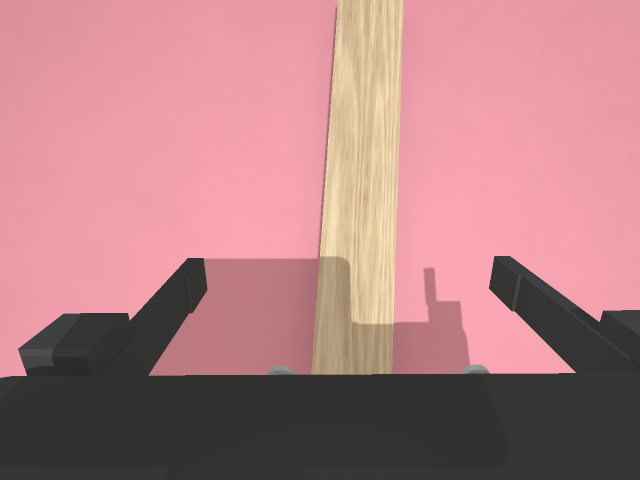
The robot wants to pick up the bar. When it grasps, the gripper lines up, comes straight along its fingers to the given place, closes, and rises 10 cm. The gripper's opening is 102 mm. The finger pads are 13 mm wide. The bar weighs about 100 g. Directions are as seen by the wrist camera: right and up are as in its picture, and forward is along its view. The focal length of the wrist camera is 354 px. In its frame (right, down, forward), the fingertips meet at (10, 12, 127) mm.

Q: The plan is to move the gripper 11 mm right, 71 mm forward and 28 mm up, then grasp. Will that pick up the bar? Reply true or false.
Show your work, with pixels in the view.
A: Open fingertips: (265, 212) and (448, 211)
Their height above the table: 15 mm
Way in: clear.
The fingers overlap it by 3 mm from their tips.
Width at the pads: 41 mm
Once gripped, the pads press on it about 5° from head-on.
Weight: about 100 g
Center of mass: (359, 207)
The pads can hold that.
Answer: true
